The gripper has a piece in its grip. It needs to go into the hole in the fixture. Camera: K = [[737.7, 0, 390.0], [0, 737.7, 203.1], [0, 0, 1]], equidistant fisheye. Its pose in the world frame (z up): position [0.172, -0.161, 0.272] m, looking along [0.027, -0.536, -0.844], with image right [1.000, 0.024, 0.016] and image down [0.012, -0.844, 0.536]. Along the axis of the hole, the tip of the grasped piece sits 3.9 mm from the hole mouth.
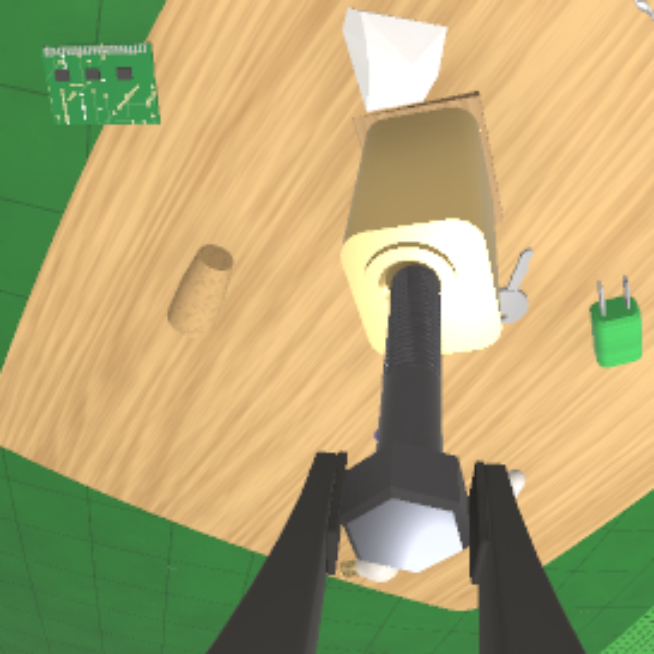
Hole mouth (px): (409, 284)
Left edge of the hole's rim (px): (384, 282)
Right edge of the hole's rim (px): (435, 286)
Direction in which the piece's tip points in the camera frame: [0.05, -0.41, 0.91]
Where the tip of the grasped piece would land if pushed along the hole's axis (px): (416, 277)
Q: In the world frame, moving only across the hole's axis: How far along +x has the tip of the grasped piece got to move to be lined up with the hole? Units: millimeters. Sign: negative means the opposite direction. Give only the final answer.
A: -1.9
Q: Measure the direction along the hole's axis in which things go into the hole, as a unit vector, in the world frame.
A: [0.09, 0.02, -1.00]
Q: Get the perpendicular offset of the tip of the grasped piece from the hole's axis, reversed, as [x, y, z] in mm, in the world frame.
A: [-1.9, -3.2, -0.3]
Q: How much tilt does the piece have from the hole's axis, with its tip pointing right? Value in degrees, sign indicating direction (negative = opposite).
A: -1
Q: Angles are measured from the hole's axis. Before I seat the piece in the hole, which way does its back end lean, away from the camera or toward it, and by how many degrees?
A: Toward the camera, by 9 degrees.
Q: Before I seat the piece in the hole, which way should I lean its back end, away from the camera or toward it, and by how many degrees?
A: Away from the camera, by 9 degrees.
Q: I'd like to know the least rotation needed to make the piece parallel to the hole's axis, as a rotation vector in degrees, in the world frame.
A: [9, -1, 1]
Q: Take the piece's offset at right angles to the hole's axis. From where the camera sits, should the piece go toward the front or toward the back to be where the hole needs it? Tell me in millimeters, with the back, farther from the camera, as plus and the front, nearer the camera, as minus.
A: +3.3 mm
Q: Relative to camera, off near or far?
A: Near
